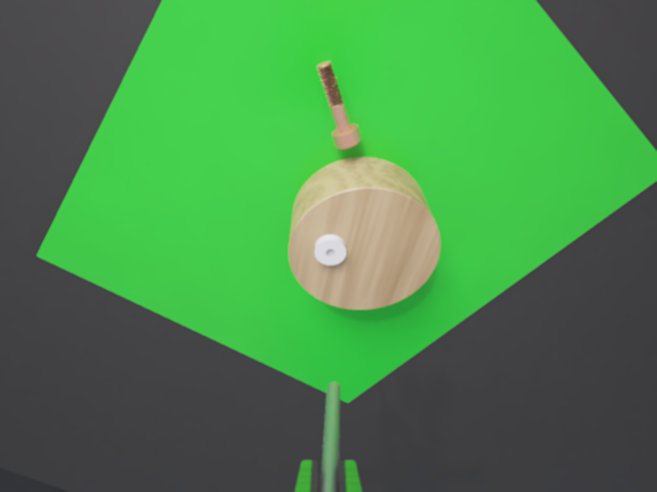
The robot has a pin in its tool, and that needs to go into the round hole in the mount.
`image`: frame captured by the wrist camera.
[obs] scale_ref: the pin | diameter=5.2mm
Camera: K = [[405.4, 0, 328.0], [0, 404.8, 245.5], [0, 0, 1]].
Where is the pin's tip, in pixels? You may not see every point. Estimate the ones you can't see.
(333, 387)
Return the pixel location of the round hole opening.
(330, 252)
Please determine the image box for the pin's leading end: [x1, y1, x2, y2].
[327, 381, 340, 392]
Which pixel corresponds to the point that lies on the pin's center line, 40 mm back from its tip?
(329, 482)
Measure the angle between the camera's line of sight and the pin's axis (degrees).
40 degrees
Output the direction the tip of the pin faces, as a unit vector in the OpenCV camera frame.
[0.04, -0.36, 0.93]
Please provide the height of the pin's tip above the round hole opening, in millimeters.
86 mm
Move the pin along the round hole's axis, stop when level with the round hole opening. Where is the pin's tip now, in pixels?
(329, 252)
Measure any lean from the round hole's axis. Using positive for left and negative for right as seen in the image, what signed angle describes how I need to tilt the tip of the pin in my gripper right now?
3°
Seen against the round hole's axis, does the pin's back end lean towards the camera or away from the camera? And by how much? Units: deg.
Towards, 14 degrees
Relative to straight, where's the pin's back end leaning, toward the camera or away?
It's leaning toward the camera.
